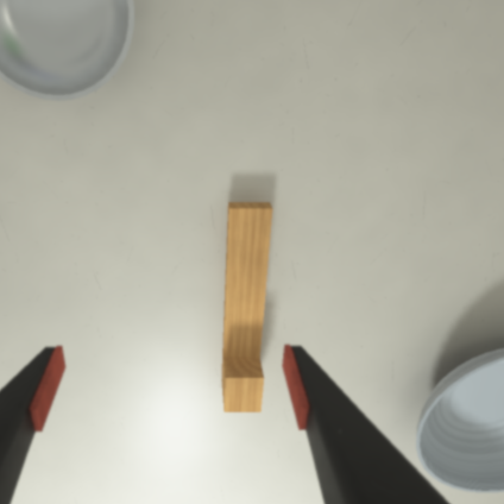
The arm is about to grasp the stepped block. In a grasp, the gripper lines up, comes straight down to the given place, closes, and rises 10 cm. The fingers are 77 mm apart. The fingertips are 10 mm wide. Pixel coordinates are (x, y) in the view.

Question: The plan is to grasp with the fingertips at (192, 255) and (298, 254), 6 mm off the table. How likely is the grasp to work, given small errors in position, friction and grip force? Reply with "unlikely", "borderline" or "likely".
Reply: likely
